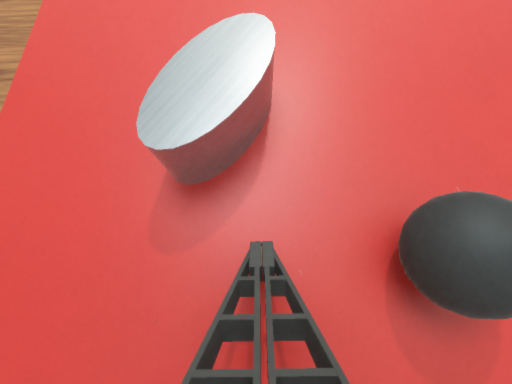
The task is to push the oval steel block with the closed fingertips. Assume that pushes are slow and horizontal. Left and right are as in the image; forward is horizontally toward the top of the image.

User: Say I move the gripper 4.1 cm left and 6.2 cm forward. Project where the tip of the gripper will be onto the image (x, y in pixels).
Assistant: (186, 135)

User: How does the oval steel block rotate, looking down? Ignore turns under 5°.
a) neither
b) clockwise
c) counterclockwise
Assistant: b
